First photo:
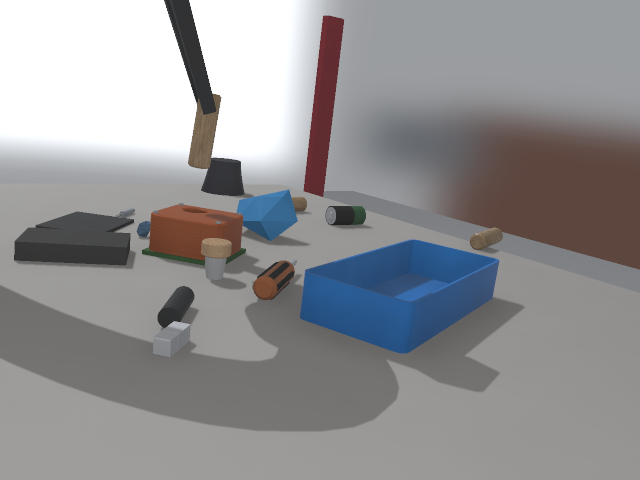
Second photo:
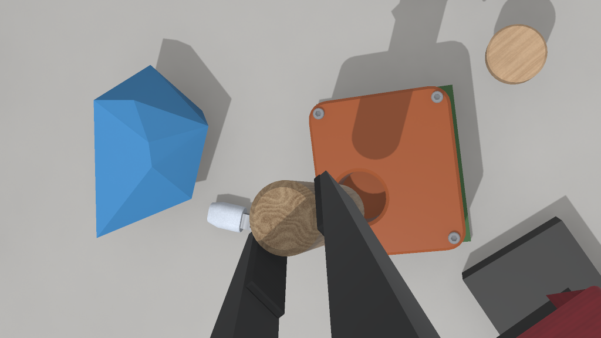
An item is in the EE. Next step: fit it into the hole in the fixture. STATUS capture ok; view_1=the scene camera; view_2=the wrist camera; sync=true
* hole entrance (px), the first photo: x=195, y=210
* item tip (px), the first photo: x=198, y=167
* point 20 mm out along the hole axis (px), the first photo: x=197, y=190
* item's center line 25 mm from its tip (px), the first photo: x=202, y=142
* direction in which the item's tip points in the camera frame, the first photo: [-0.21, 0.96, 0.21]
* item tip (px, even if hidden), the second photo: x=338, y=211
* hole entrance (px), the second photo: x=359, y=197
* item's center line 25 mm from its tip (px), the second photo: x=323, y=213
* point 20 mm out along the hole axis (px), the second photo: x=352, y=202
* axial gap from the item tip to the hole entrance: 43 mm
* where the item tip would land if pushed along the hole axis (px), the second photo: x=354, y=201
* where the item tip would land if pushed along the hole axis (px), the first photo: x=195, y=209

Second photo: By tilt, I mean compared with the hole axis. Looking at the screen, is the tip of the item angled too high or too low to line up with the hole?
Too low

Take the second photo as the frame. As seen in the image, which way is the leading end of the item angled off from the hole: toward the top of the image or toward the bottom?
bottom

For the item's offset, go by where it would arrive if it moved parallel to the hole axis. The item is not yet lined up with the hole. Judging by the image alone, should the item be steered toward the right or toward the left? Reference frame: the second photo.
Toward the right

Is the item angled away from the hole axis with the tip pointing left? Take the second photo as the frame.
no

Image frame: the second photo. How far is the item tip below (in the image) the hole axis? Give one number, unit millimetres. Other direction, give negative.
+2

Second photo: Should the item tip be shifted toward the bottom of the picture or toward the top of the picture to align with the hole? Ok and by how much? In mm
2 mm up
